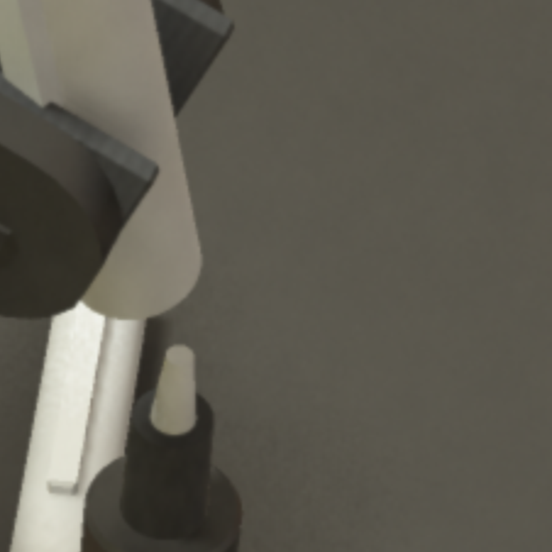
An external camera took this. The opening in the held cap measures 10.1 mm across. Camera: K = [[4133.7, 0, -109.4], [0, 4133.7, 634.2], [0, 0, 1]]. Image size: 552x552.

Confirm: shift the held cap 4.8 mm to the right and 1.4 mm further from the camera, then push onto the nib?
Not yet. Tilt the held cap's back end 11 deg to the right and 7 deg further from the camera, pivoting on its bottom. Then make that move, and slide it straight on.
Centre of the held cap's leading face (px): (135, 267)
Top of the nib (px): (180, 355)
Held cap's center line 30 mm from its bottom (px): (87, 53)
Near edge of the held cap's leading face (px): (131, 322)
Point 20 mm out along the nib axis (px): (196, 205)
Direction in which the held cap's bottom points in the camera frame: [0.18, 0.52, 0.83]
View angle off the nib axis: 42 deg
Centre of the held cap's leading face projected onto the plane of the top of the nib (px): (126, 361)
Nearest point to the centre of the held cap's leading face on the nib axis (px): (190, 261)
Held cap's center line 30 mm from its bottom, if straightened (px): (158, 24)
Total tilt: 13 deg
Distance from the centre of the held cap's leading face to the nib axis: 5.0 mm
